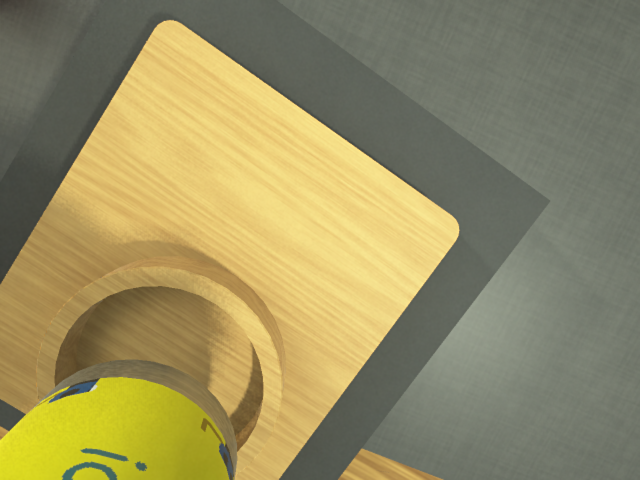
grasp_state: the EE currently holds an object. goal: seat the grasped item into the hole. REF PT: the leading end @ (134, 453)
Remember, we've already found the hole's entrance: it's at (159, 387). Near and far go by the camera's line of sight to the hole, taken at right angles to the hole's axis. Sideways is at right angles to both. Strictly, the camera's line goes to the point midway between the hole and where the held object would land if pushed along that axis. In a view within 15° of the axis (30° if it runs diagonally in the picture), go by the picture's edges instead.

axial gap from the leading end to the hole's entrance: 20.3 mm
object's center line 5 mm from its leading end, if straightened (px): (127, 465)
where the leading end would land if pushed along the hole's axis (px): (159, 413)
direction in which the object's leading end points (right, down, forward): [-0.09, -0.15, 0.98]
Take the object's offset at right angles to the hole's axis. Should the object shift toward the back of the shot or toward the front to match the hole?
Toward the front
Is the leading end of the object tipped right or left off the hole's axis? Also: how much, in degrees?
4 degrees left
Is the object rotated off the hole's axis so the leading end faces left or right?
left
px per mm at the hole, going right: 3.3
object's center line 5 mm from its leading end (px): (129, 464)
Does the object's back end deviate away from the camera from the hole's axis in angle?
no
